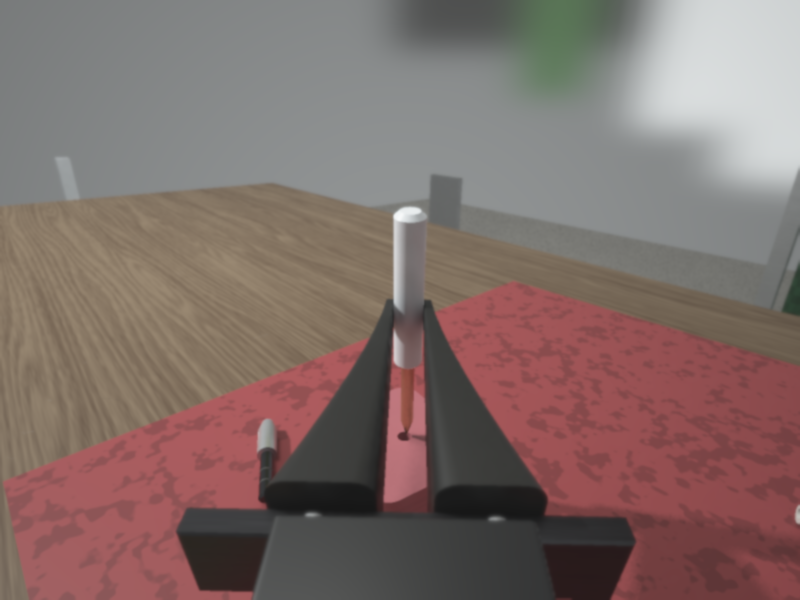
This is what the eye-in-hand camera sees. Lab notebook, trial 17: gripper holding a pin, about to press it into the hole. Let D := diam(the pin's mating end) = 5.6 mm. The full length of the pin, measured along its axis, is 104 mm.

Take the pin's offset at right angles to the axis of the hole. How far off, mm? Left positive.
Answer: -0.9 mm
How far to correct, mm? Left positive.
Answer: 0.9 mm
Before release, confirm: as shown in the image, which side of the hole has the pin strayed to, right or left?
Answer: Right
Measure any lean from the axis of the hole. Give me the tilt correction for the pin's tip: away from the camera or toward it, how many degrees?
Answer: Toward the camera, 8°
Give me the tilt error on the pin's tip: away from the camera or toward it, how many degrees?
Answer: Away from the camera, 8°
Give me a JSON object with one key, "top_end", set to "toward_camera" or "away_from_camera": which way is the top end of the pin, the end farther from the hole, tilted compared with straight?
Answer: {"top_end": "toward_camera"}
